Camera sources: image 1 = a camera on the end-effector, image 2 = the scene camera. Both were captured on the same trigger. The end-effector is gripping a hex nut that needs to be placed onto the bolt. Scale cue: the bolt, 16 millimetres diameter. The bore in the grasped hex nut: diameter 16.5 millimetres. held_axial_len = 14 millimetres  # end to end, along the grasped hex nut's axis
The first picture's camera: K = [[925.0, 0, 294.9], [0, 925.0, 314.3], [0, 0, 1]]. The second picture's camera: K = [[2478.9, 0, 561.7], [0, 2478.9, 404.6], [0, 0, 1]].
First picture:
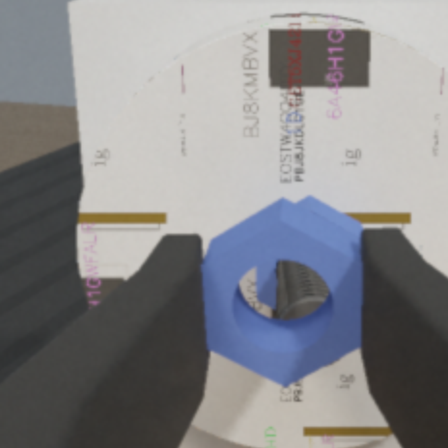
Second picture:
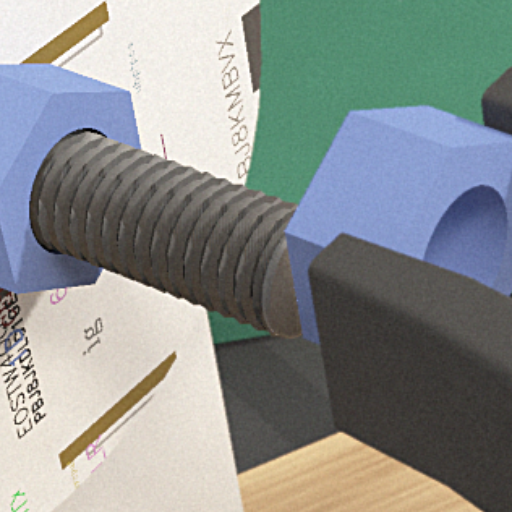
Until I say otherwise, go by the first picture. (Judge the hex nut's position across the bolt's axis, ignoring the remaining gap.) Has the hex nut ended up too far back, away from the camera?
No
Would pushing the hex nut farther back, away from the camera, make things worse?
No
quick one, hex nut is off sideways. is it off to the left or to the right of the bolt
to the left
